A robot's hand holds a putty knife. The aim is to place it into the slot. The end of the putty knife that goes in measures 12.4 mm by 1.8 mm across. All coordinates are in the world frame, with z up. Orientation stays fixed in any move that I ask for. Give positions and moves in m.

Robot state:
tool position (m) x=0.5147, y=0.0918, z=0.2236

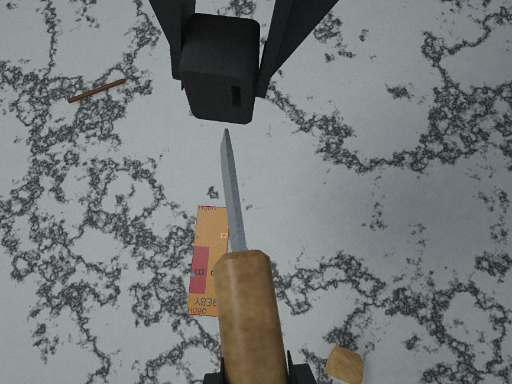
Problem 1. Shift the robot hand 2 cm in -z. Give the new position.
x=0.5147, y=0.0918, z=0.2036
